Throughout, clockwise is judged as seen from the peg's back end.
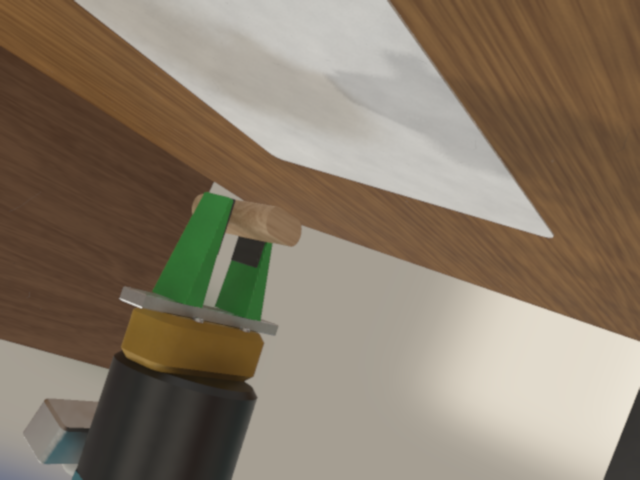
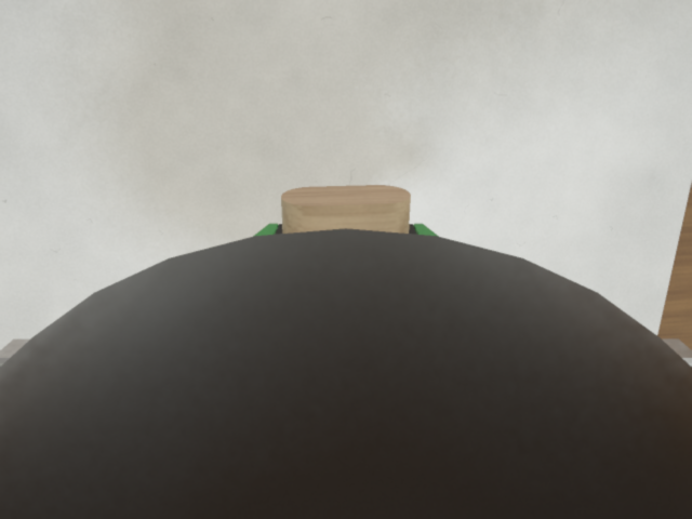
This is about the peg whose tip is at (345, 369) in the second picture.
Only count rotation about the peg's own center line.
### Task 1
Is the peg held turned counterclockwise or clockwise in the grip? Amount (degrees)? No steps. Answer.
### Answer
6.5° counterclockwise
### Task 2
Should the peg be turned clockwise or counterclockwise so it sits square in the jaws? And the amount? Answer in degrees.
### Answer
6.5° clockwise
